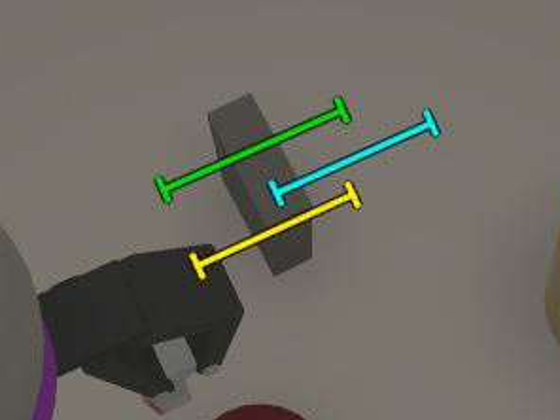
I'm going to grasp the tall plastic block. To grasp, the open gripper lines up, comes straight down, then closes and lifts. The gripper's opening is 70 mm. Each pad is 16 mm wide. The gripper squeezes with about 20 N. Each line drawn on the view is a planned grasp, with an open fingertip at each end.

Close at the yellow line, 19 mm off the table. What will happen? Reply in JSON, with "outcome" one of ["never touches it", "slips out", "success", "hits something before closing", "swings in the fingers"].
{"outcome": "success"}
